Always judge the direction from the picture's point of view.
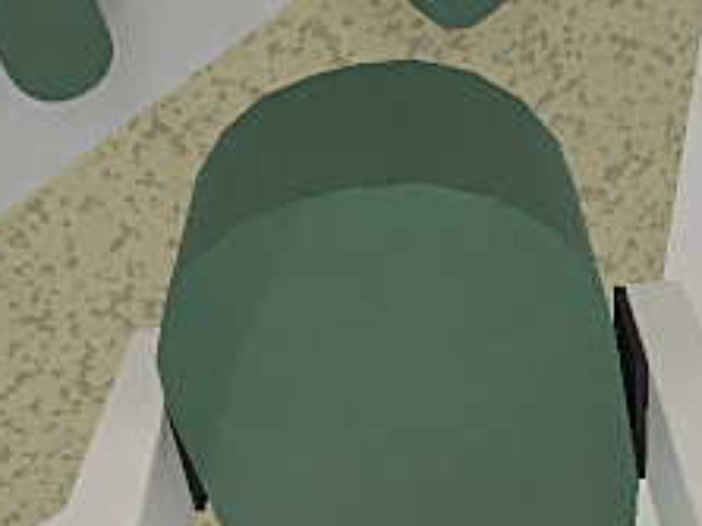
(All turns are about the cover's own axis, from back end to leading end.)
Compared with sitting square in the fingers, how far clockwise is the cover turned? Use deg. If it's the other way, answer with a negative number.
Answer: -7
